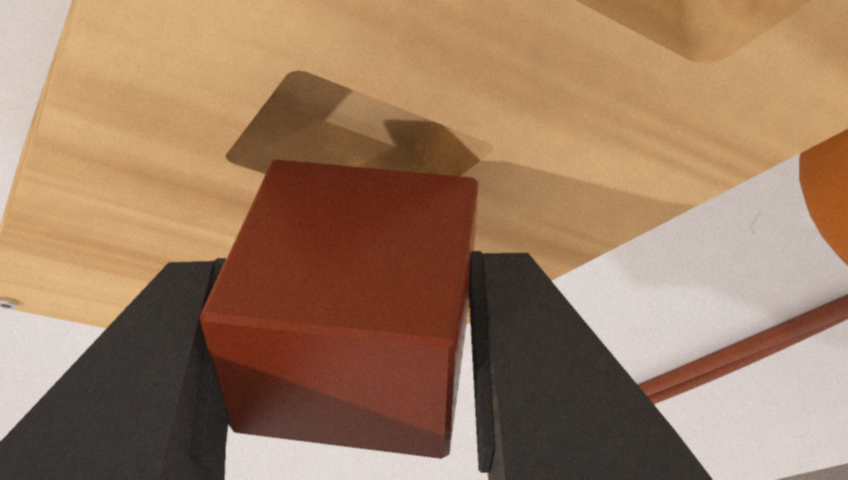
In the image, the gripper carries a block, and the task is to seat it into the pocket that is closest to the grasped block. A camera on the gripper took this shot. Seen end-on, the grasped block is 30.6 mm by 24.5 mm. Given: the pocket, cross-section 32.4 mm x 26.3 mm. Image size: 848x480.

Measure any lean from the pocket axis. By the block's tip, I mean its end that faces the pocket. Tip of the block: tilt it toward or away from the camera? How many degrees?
Toward, 20°
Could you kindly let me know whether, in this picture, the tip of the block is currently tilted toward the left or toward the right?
The tip is tilted toward the right.
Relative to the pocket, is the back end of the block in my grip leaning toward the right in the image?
No
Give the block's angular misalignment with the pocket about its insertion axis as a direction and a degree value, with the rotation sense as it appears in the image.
anticlockwise 33 deg
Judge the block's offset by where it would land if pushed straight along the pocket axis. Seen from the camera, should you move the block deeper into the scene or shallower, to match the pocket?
Shallower
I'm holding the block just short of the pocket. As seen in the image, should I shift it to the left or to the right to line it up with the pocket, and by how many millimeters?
To the left, 4 mm
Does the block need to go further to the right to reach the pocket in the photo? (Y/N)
N
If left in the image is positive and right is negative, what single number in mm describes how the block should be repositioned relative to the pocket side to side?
+4 mm
